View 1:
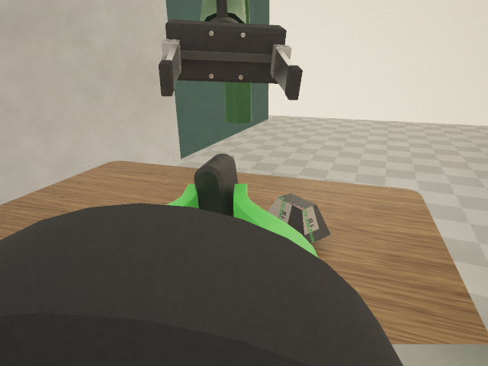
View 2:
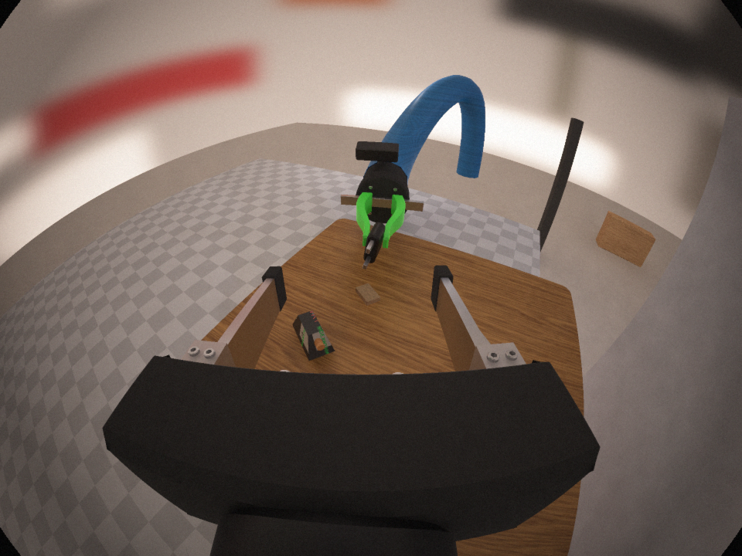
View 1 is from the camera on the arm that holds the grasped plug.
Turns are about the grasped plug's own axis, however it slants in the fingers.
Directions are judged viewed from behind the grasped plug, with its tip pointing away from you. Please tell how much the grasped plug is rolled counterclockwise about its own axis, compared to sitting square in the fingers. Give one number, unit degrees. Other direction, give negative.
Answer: +7.3
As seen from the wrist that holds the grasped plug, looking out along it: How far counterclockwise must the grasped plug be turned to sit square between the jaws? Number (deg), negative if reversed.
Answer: -7.3
